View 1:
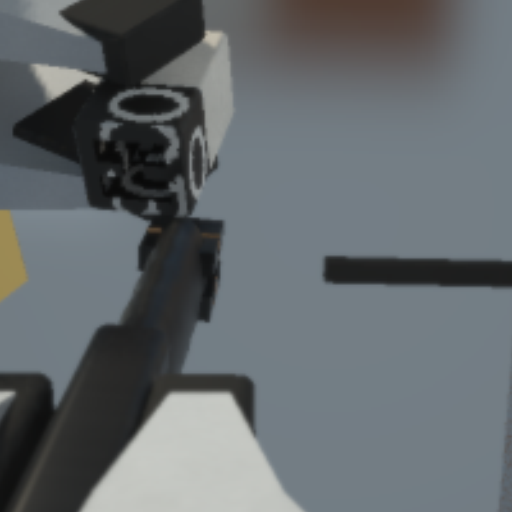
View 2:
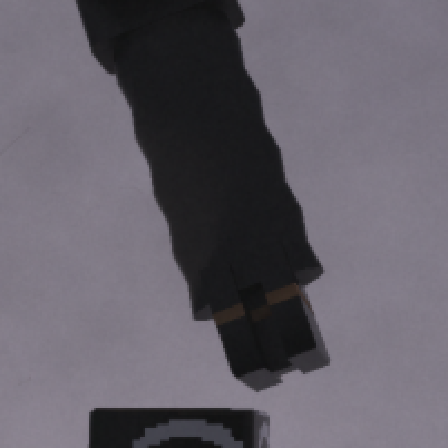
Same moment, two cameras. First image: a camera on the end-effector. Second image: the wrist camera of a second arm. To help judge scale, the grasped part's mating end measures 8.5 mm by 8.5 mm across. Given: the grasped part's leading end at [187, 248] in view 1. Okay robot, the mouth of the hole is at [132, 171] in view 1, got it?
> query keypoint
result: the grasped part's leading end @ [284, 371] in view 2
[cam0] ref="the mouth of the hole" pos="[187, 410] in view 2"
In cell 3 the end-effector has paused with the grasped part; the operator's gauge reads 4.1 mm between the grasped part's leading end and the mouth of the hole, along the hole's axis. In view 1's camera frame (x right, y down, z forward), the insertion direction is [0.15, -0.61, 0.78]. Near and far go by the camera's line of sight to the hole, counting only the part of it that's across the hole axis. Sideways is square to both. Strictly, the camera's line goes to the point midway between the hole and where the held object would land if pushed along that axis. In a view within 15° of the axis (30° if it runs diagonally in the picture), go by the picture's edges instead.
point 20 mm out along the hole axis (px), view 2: [192, 192]
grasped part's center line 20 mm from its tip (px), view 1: [162, 316]
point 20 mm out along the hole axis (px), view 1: [76, 281]
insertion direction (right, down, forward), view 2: [-0.01, 1.00, -0.09]

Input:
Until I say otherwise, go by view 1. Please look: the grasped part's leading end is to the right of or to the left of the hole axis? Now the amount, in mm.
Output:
9.9 mm right
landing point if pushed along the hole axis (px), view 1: [196, 227]

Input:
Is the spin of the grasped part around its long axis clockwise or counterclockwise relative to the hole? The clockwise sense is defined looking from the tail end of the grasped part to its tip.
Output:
clockwise

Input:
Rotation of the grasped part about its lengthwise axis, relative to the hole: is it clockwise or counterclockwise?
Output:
clockwise

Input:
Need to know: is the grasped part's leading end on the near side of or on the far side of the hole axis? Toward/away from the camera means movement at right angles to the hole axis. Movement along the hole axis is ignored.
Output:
far side

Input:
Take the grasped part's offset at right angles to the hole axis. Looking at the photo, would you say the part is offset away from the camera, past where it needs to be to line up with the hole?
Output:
Yes
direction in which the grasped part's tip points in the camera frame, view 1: [-0.01, -0.31, 0.95]
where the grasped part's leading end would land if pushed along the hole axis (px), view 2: [284, 412]

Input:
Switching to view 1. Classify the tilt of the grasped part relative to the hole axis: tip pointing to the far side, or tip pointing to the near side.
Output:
far side

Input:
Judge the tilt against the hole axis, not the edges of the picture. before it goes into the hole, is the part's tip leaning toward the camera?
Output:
no
